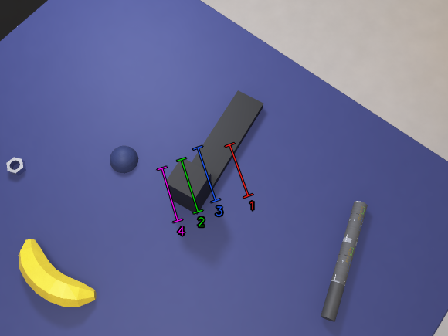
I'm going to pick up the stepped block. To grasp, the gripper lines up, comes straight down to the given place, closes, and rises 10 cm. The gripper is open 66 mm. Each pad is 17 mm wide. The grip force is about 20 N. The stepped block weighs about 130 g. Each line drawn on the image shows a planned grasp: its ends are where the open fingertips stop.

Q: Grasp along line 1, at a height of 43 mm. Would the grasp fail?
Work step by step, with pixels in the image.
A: Open fingertips: (229, 144) and (248, 195)
Way in: clear.
Between the pads: nothing. They close 25 mm to the side of it.
Answer: Yes
